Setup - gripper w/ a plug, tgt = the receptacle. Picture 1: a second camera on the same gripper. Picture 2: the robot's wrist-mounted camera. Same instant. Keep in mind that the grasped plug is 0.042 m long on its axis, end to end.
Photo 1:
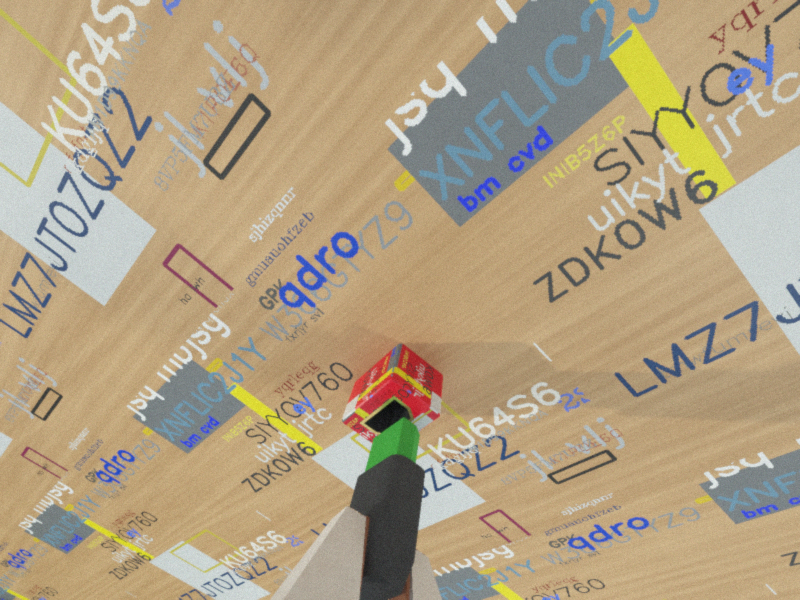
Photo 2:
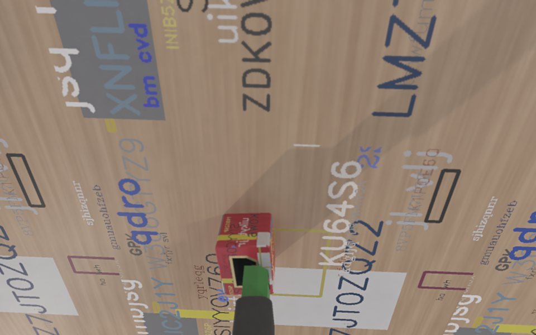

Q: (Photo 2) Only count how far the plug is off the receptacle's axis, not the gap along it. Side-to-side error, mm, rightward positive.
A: 5 mm
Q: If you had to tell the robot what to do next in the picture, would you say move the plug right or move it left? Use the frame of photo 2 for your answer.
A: I'd say move it left.
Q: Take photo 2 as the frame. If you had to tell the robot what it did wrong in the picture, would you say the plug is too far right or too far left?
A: I'd say it's too far right.
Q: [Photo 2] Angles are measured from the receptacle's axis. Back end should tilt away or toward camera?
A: toward
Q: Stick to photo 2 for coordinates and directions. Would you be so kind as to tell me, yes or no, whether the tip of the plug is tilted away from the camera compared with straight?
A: No
